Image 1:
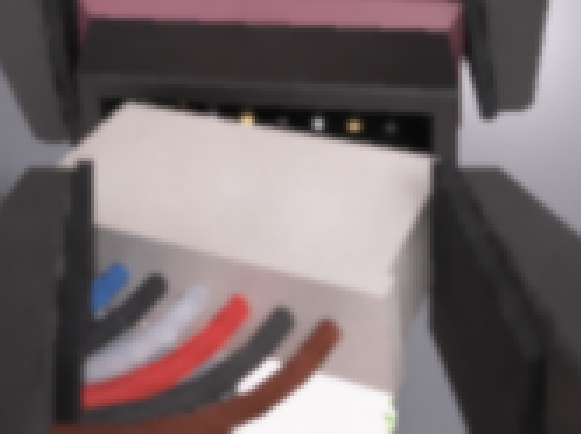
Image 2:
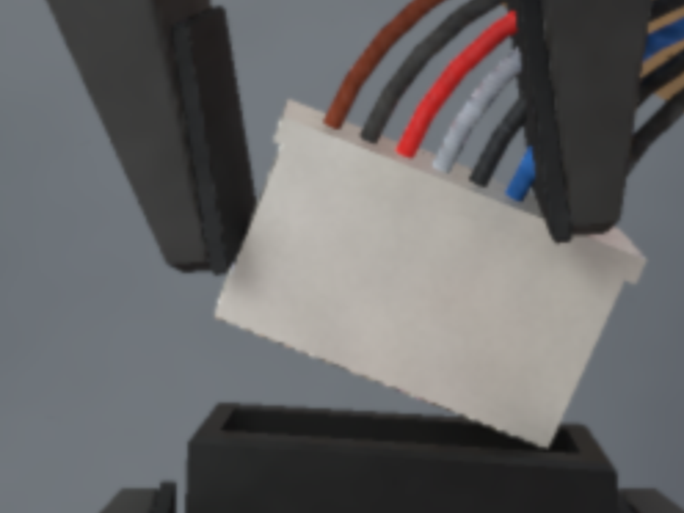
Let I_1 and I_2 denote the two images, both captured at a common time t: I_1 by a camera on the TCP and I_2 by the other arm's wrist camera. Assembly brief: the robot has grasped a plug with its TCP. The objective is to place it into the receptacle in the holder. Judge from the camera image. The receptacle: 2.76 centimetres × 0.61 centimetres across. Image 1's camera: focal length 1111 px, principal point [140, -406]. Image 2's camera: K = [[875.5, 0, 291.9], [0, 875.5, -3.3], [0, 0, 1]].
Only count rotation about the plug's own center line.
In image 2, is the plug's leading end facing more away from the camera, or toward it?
Away

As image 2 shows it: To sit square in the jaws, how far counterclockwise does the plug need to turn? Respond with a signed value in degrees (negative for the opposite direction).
-7

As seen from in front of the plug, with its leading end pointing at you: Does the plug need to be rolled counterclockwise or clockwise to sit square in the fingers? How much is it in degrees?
Counterclockwise, 7 degrees

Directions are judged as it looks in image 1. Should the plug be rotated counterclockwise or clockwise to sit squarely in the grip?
Clockwise

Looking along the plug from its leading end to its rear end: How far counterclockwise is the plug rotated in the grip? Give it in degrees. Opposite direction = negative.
-7
